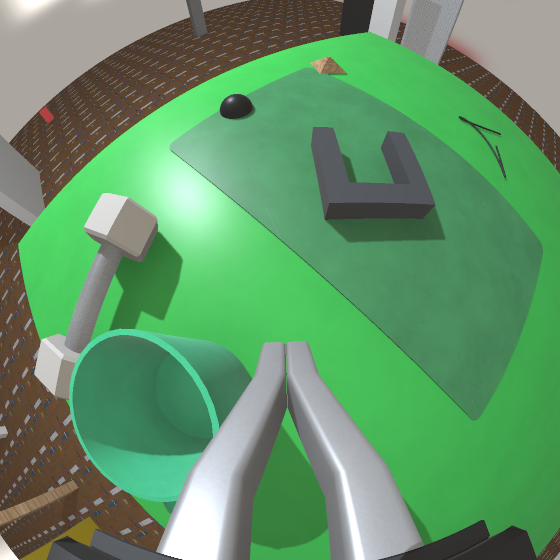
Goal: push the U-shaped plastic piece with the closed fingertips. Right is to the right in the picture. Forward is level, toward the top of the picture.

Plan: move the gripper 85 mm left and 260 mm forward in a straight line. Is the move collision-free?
Yes
